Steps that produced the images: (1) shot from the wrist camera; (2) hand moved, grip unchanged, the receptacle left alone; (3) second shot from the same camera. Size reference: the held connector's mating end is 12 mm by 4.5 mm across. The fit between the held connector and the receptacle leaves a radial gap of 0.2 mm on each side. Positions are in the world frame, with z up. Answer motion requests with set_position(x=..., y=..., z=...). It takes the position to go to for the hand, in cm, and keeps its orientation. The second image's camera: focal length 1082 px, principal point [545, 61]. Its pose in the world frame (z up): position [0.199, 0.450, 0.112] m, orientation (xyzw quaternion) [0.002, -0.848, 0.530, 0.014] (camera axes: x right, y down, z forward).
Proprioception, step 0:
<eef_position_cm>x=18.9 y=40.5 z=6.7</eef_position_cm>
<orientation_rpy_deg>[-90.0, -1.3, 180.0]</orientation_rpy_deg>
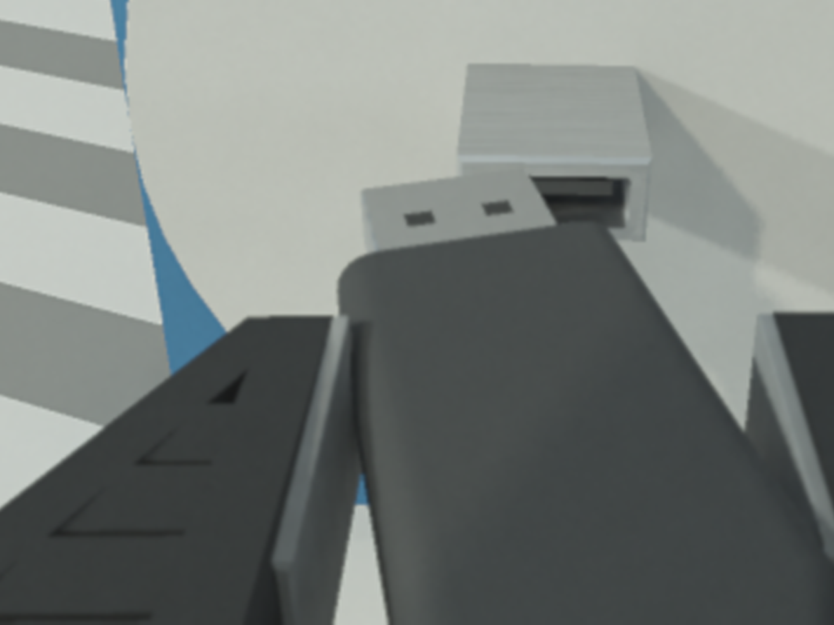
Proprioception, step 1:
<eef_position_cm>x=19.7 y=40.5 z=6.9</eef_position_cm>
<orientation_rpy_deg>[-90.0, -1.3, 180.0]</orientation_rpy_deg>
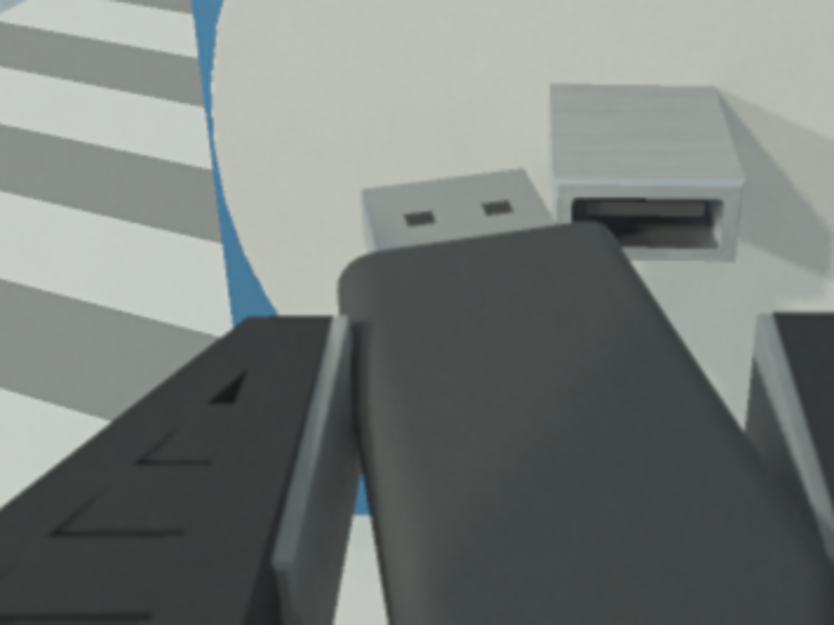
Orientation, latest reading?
[-90.0, -1.3, 180.0]
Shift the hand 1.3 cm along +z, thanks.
set_position(x=19.7, y=40.5, z=8.2)
